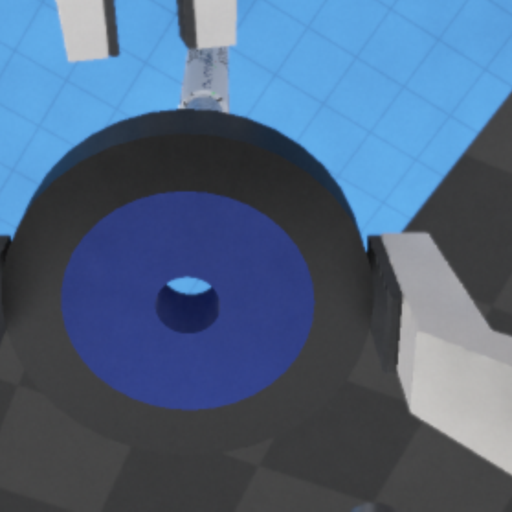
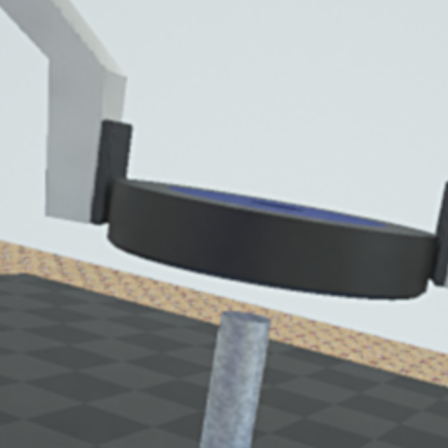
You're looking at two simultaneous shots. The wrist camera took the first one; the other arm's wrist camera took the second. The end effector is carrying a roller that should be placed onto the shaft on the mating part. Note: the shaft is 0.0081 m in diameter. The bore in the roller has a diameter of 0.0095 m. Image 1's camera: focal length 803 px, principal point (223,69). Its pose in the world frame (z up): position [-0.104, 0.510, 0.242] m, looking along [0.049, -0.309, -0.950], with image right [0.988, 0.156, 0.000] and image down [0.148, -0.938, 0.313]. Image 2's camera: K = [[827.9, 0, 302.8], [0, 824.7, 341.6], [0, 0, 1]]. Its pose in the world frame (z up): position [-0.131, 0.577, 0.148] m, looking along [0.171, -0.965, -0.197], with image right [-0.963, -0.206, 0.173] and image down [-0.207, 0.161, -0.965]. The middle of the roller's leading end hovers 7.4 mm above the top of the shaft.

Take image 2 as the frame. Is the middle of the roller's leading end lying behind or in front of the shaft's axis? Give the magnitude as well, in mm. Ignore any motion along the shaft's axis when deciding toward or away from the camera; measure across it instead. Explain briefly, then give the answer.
Image 2: leading end at (268,265), shaft at (246,316)
Image 1: leading end at (190,267), shaft at (199,186)
Let g be the gap along the axis, d the offset away from image 2's camera, and s the offset to the right in image 2
s ≈ 2.1 mm
In image 2 it looks 9.1 mm out along the axis: 0.98 g + 0.18 d = 9.1
In image 1 it looks 12.8 mm out along the axis: 0.45 g + 0.88 d + 0.14 s = 12.8
Solving: g = 7.4 mm, d = 10.4 mm
Answer: 10.4 mm behind
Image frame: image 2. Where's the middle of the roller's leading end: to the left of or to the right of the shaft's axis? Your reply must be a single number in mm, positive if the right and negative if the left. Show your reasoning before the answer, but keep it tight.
Leading end at (268,265), shaft at (246,316)
Gap along the axis ≈ 7.4 mm
Pushed straight on, it lands at (261,308)
Its miss has a component of 12.9 px to the right
Scale that way ≈ 6.06 px/mm
Offset = 12.9 / 6.06 = 2.1 mm
Answer: 2.1
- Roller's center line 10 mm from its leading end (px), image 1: (187,305)
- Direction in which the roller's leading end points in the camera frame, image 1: [0.00, -0.31, 0.95]
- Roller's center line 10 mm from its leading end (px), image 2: (277,207)
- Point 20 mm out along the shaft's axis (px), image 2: (267,191)
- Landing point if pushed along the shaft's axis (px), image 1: (192,243)
